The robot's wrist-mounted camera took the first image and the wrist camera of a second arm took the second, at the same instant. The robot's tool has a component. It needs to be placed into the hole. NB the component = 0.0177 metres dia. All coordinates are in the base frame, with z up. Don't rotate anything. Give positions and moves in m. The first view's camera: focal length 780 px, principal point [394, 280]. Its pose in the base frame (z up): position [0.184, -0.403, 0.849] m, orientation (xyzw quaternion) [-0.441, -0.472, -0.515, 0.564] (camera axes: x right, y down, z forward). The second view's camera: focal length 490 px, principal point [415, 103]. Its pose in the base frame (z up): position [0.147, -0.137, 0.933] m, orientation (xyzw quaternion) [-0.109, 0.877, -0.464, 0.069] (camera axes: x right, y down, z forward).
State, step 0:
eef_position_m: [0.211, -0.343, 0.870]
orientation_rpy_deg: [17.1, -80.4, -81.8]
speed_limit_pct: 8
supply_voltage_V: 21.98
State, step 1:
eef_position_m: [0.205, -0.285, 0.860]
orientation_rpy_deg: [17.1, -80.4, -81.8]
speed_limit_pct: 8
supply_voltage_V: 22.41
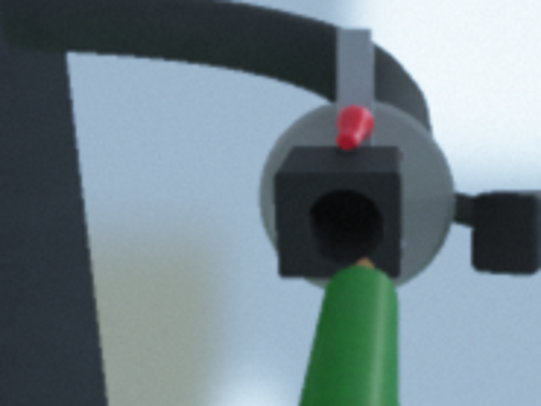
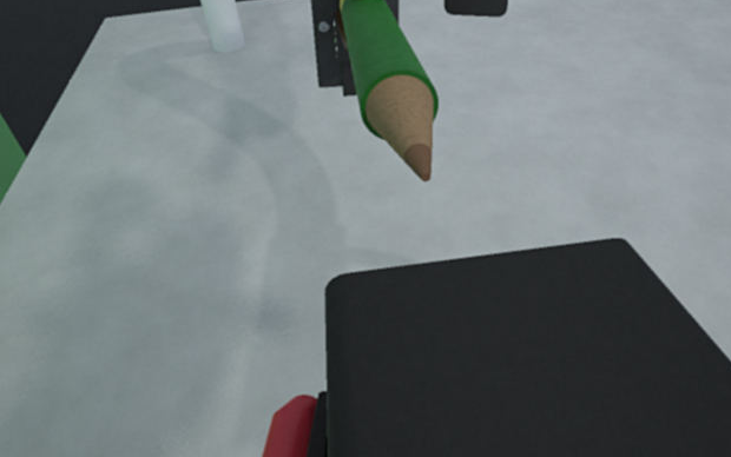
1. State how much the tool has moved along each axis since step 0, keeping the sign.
[-0.006, 0.058, -0.010]

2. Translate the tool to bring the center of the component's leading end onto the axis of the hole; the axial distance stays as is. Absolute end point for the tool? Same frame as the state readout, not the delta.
[0.204, -0.284, 0.853]

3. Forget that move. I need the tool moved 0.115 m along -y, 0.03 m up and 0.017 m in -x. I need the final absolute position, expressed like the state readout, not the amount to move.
[0.188, -0.400, 0.890]
